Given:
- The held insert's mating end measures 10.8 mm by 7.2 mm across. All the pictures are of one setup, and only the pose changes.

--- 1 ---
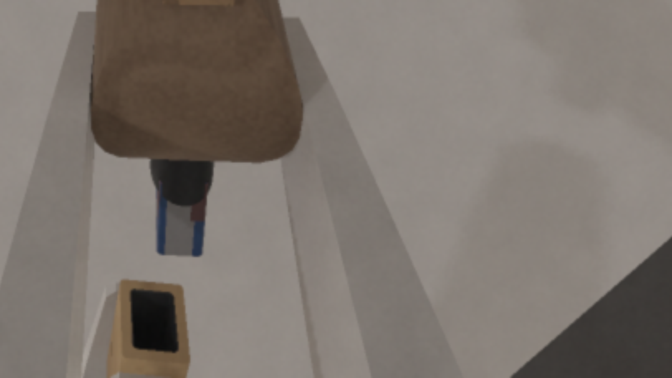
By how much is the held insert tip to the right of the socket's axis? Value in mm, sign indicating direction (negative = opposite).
0.9
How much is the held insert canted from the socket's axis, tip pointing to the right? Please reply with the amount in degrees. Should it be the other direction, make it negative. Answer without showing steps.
5
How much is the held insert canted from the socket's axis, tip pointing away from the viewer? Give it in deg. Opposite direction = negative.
4
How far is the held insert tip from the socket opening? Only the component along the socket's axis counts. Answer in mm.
21.7 mm

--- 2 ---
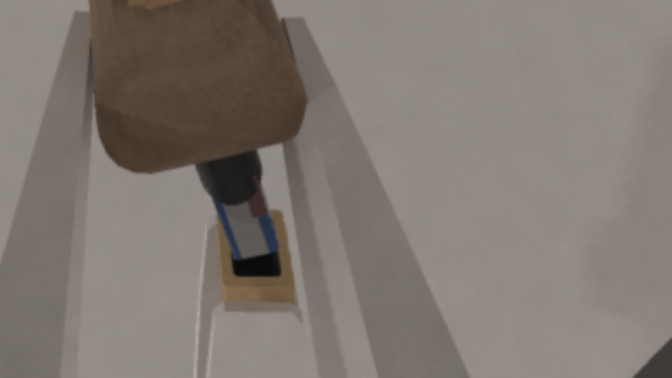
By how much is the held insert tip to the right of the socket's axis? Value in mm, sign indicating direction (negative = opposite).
-0.4
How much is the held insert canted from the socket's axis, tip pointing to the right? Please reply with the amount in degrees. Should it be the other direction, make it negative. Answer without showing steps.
12
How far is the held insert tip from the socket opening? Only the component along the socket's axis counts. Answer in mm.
10.6 mm

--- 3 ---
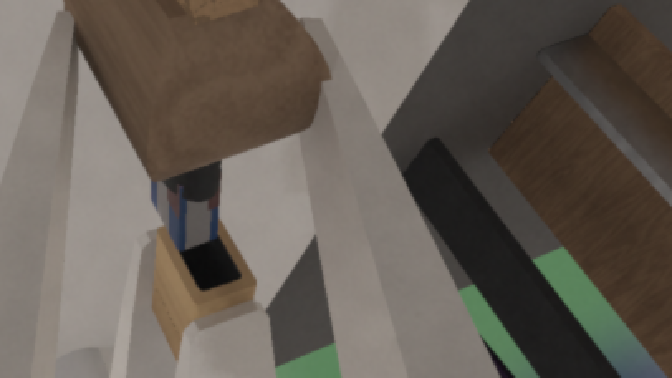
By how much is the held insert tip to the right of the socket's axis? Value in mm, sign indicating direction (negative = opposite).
-4.2
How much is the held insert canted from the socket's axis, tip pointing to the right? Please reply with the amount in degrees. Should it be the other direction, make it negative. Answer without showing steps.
2
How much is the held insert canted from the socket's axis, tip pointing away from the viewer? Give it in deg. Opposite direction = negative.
2
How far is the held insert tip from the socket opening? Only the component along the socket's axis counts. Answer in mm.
7.9 mm
